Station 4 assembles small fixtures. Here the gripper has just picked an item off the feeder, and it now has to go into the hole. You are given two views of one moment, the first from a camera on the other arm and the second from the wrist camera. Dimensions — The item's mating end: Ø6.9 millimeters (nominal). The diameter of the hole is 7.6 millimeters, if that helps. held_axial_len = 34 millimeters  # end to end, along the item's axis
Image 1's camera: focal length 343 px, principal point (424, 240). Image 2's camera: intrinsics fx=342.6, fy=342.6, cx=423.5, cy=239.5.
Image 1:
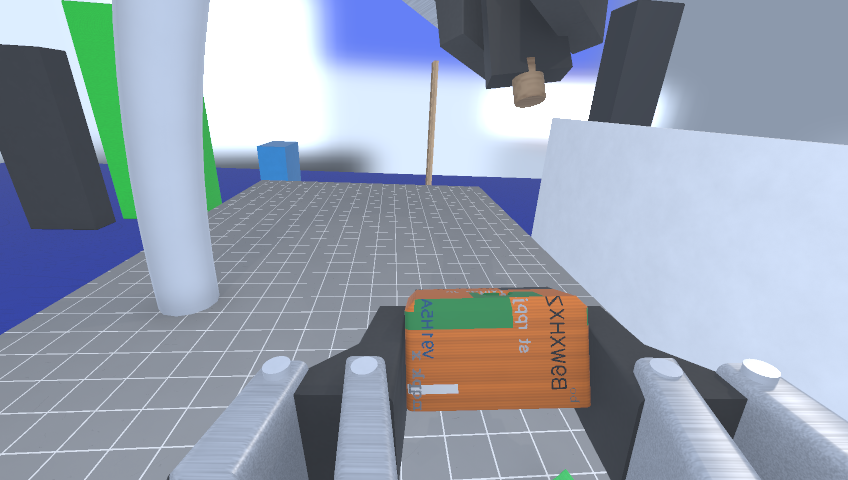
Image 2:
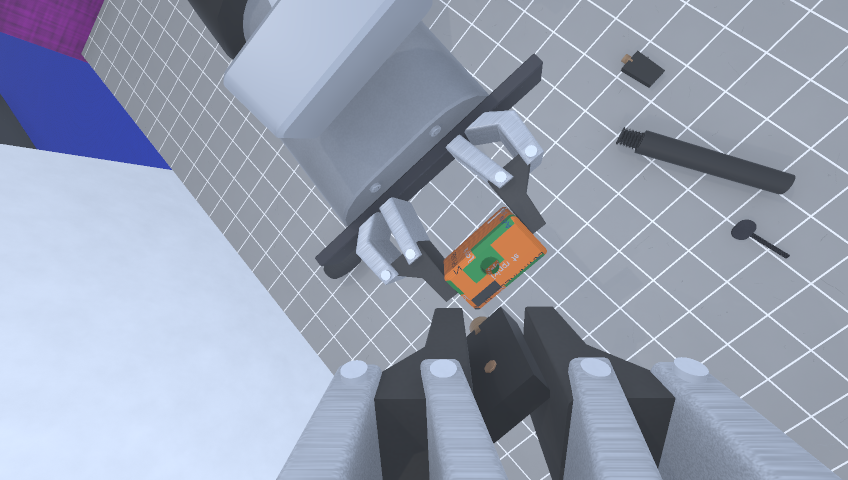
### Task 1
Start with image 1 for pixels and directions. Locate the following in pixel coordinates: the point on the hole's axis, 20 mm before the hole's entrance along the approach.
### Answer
(492, 208)
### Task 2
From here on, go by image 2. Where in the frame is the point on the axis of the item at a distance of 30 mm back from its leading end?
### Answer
(507, 394)
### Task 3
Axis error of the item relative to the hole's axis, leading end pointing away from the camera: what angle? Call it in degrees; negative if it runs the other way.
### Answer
3.2
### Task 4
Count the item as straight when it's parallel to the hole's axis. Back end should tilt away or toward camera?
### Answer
away
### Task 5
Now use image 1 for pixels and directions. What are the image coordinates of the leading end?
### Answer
(530, 102)
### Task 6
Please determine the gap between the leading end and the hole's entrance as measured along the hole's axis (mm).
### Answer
43.2 mm
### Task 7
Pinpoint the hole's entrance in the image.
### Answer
(494, 293)
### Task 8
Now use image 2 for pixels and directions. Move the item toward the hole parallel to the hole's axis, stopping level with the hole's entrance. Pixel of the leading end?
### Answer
(468, 271)
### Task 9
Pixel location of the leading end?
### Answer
(481, 327)
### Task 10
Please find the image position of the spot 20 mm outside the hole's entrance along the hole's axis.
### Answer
(499, 286)
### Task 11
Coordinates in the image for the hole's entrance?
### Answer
(490, 266)
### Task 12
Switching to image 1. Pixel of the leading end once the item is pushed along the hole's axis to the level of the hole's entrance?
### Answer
(535, 294)
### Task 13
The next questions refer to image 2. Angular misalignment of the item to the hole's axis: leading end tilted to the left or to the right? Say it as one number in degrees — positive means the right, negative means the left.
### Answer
-4.0
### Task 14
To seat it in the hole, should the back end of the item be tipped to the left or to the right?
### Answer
left
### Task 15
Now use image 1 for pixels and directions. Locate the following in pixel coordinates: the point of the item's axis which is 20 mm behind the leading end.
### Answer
(520, 13)
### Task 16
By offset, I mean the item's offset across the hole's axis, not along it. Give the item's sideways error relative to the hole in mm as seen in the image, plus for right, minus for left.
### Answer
+9.0 mm
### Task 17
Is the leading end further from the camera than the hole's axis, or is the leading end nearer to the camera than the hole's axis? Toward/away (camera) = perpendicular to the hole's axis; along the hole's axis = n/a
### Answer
nearer
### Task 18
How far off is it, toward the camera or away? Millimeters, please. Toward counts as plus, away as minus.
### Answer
+2.2 mm
